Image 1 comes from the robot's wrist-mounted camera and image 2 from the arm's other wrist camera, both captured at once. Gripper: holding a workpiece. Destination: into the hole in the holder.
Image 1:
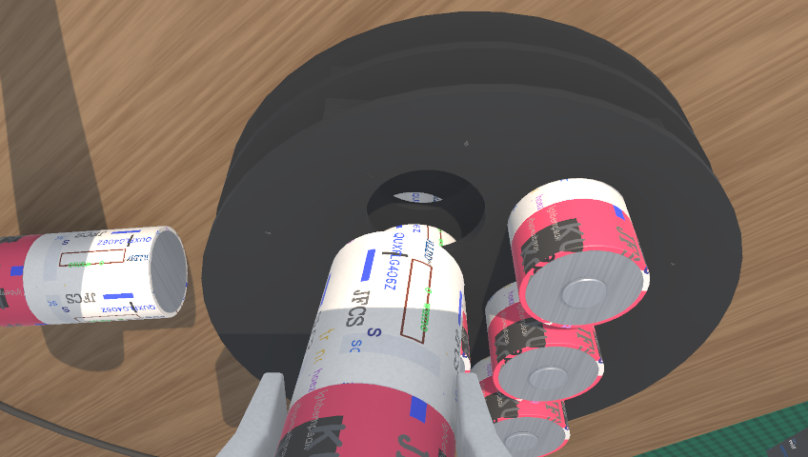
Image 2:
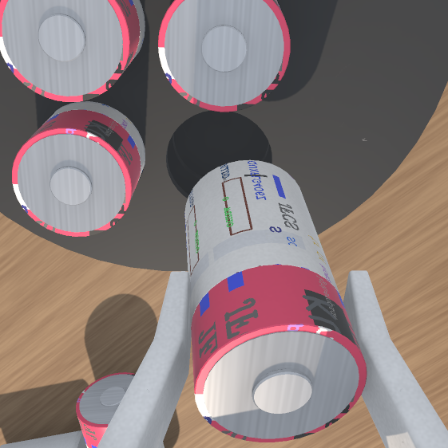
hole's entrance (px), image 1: (426, 215)
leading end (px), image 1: (396, 282)
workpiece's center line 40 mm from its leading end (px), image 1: (373, 420)
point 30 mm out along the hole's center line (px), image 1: (428, 300)
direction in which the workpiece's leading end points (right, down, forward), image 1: [0.11, -0.61, 0.78]
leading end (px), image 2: (244, 212)
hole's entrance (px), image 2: (219, 161)
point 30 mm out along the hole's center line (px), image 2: (215, 202)
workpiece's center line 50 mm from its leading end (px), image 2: (272, 346)
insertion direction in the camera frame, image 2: [0.01, -0.43, 0.90]
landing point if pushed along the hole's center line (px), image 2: (244, 172)
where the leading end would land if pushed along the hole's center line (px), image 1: (397, 205)
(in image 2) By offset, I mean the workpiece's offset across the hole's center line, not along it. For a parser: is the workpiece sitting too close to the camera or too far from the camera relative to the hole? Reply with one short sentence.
It is too far from the camera.
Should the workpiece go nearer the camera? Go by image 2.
Yes
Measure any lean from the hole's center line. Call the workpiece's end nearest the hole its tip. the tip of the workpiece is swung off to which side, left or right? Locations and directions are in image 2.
left
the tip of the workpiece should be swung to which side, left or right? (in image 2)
right
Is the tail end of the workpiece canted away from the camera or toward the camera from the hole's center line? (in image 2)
away
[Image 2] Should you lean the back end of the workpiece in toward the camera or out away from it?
toward
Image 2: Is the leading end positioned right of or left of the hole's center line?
right
